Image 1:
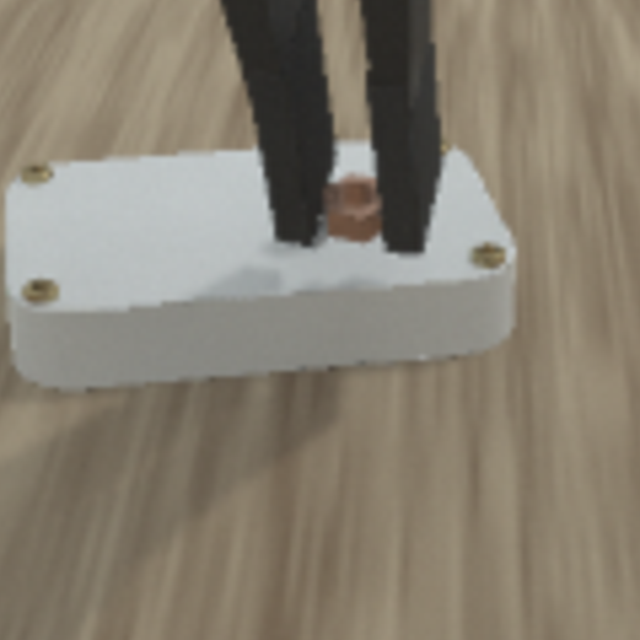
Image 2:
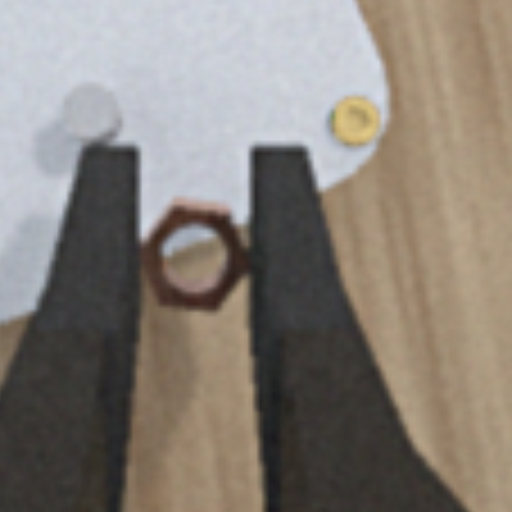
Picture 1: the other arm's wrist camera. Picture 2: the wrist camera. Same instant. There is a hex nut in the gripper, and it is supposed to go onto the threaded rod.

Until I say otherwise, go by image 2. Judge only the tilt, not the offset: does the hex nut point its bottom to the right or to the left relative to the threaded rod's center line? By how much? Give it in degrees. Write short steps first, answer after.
Bottom at (194, 247)
10 mm back along its center line: (194, 271)
If it were straight, that would be at (194, 247)
The difference has a component of 0.2 px to the left
At about 10.89 px/mm, that's 0.2 / 10.89 = 0.0 mm
Its rear end leans asin(0.0 / 10) = 0° that way
So: 0°
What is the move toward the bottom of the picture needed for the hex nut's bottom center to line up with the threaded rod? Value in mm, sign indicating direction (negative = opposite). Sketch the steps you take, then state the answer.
Bottom at (194, 247), threaded rod at (89, 111)
Gap along the axis ≈ 1.2 mm
Pushed straight on, it lands at (194, 247)
Its miss has a component of 136.5 px toward the bottom of the picture
Scale that way ≈ 10.04 px/mm
Offset = 136.5 / 10.04 = 13.6 mm
So: -13.6
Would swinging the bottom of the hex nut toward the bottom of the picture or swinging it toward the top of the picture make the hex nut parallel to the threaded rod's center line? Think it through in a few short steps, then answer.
Bottom at (194, 247)
10 mm back along its center line: (194, 271)
If it were straight, that would be at (194, 247)
The difference has a component of 24.4 px toward the bottom of the picture
At about 11.32 px/mm, that's 24.4 / 11.32 = 2.2 mm
Its rear end leans asin(2.2 / 10) = 13° that way, so its bottom points toward the top of the picture
So: down
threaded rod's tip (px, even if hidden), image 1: (308, 184)
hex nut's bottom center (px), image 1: (358, 222)
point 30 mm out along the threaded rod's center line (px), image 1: (308, 3)
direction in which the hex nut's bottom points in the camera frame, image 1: [-0.05, 0.74, 0.67]
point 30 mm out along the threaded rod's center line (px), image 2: (58, 69)
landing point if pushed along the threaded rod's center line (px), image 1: (358, 229)
